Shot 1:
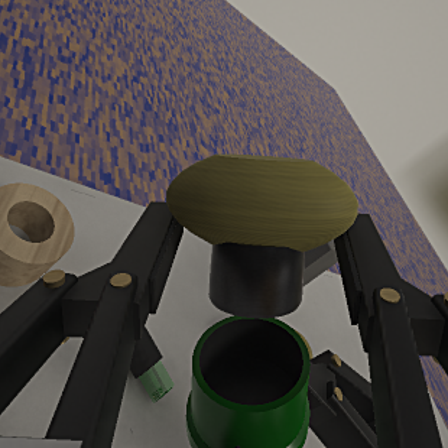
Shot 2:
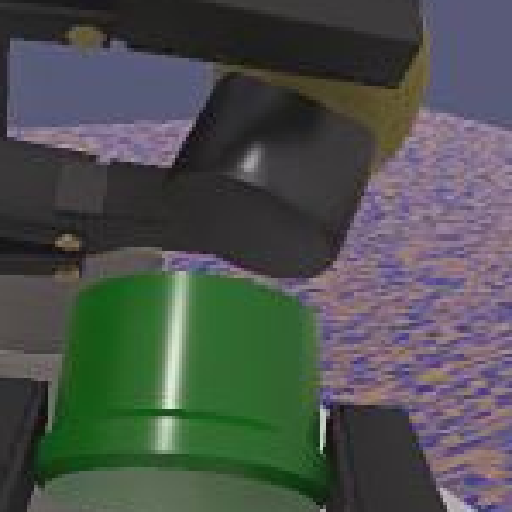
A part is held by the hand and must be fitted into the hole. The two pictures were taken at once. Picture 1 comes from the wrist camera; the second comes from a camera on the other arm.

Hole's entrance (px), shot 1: (251, 357)
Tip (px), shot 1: (255, 299)
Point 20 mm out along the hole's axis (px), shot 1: (255, 300)
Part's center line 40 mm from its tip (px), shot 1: (264, 164)
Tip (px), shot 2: (245, 228)
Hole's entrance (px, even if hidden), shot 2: (195, 322)
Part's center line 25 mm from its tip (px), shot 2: (307, 100)
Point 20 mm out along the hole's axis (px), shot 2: (206, 194)
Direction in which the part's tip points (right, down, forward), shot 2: [-0.39, 0.76, -0.51]
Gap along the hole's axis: 15 mm
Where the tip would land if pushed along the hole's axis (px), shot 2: (239, 328)
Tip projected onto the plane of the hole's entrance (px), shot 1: (252, 340)
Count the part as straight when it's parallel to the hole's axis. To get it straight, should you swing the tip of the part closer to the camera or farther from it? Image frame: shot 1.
farther
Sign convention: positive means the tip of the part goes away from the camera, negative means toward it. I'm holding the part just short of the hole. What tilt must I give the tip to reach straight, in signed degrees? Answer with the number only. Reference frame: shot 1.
20
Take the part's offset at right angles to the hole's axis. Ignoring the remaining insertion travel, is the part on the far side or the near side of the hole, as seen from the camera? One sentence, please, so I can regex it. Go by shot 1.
It is on the far side.
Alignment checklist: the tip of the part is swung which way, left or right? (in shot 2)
left
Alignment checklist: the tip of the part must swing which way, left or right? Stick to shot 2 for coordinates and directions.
right
